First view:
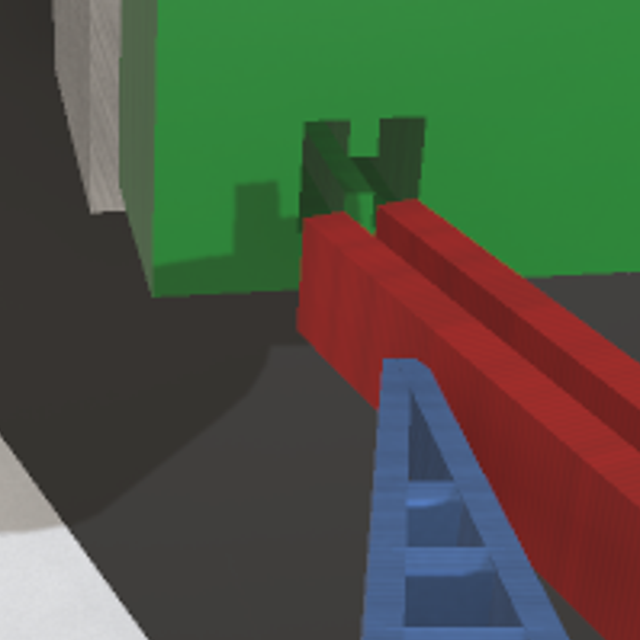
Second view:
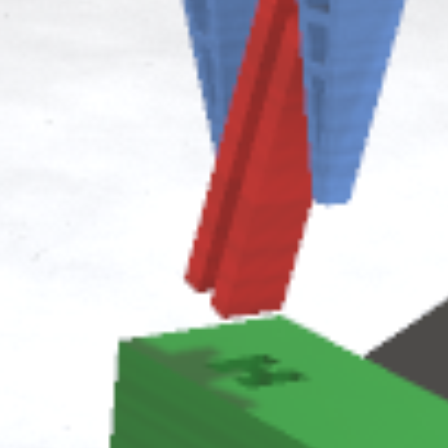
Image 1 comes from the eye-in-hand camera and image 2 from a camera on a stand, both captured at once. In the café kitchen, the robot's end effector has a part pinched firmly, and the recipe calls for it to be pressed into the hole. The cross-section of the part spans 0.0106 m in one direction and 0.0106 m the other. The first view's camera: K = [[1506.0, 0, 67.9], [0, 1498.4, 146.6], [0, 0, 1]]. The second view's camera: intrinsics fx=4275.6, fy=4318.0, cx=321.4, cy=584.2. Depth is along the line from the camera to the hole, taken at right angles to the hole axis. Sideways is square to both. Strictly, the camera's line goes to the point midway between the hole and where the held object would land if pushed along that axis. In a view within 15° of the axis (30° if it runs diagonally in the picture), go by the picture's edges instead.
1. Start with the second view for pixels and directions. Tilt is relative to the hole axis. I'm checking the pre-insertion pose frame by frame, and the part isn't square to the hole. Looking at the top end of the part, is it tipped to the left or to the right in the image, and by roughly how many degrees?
To the right, about 9°
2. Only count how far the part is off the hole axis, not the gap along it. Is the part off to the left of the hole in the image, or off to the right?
It's off to the left.
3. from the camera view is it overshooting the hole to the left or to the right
to the left
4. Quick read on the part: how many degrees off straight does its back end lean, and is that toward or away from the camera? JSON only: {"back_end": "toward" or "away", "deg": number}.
{"back_end": "toward", "deg": 12}
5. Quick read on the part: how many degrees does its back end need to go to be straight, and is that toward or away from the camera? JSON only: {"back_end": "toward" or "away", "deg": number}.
{"back_end": "away", "deg": 12}
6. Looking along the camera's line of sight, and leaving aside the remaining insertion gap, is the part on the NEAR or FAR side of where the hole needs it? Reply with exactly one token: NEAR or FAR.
FAR
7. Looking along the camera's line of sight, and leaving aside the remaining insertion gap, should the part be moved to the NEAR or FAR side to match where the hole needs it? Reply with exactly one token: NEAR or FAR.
NEAR
